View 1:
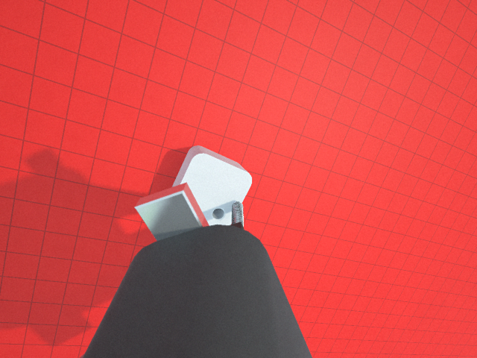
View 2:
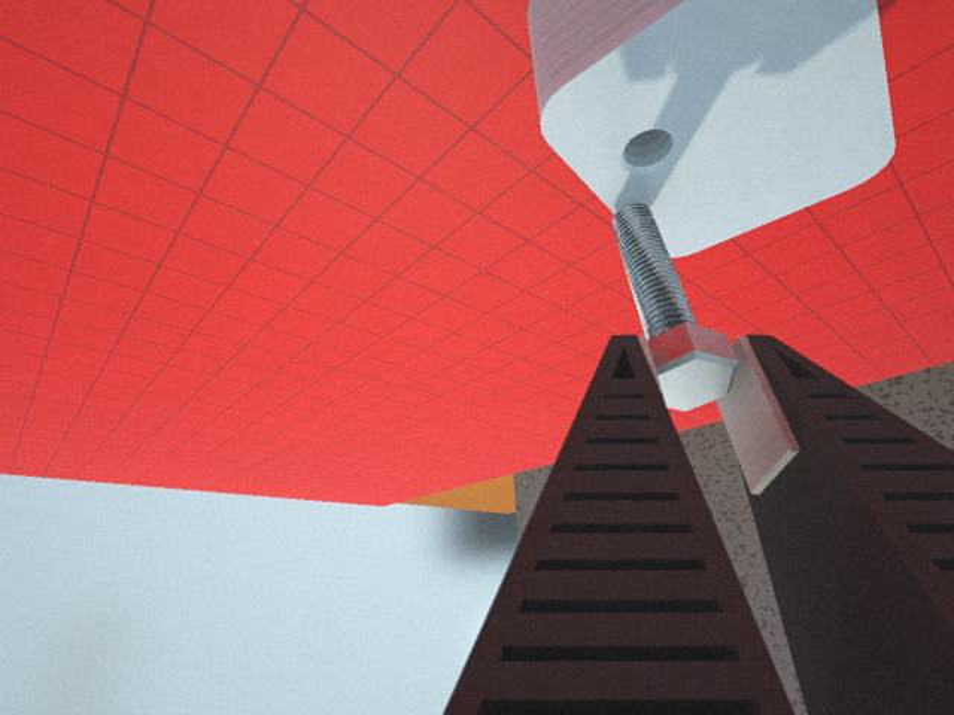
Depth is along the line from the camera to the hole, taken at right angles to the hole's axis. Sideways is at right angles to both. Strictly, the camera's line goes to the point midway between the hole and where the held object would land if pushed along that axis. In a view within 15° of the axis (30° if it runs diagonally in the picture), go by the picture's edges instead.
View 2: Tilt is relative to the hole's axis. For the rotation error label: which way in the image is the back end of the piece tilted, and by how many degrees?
Right, 4.8°

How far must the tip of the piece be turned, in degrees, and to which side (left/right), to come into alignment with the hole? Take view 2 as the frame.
4.8 degrees, right

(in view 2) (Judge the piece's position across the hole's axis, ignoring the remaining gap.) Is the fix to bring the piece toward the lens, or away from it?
Toward the lens, 13.6 mm.

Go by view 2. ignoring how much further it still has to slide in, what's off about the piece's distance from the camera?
it's too far

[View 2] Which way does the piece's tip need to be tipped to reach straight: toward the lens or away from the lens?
Toward the lens, by 16.0°.

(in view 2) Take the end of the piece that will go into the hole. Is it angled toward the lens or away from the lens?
Away from the lens

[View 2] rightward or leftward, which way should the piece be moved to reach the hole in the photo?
rightward

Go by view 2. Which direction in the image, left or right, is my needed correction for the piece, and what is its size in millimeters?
Right, 5.4 mm
